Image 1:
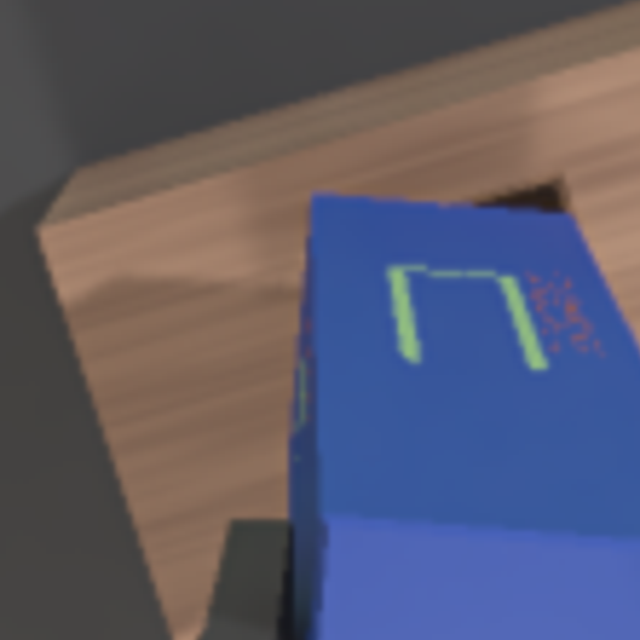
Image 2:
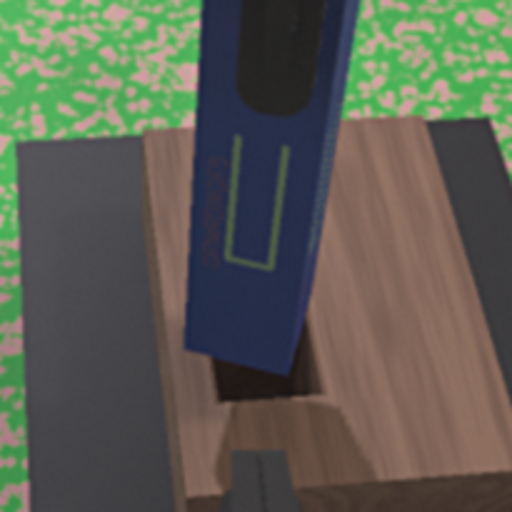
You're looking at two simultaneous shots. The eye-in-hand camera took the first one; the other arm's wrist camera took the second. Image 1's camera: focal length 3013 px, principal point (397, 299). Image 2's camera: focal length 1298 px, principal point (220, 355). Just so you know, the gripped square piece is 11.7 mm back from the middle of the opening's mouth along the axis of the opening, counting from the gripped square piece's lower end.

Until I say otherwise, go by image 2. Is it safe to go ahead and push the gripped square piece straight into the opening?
Not yet. Turn the gripped square piece 22° counterclockwise, as seen from its tail end. Move the gripped square piece 3.2 mm right and 2.8 mm to the far side. Then push it straight in.
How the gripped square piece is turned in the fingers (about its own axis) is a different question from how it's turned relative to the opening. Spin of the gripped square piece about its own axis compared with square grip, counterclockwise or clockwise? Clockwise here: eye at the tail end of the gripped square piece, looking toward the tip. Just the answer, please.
clockwise
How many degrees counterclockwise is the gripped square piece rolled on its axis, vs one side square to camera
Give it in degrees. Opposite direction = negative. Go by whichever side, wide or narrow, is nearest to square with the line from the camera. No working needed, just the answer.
-10
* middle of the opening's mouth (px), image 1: (469, 337)
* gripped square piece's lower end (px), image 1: (429, 330)
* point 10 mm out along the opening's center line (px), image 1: (473, 368)
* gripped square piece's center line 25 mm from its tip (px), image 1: (447, 419)
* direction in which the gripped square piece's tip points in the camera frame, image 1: [-0.03, -0.20, 0.98]
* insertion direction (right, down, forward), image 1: [0.00, -0.20, 0.98]
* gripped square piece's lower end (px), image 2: (248, 324)
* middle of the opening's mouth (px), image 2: (263, 354)
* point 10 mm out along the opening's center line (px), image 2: (268, 319)
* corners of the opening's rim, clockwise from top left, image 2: (206, 317), (306, 310), (323, 393), (218, 400)
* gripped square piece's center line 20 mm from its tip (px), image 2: (257, 242)
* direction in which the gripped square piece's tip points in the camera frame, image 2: [-0.05, 0.62, 0.79]
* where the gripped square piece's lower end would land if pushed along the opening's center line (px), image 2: (244, 365)
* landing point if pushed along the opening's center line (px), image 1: (427, 295)
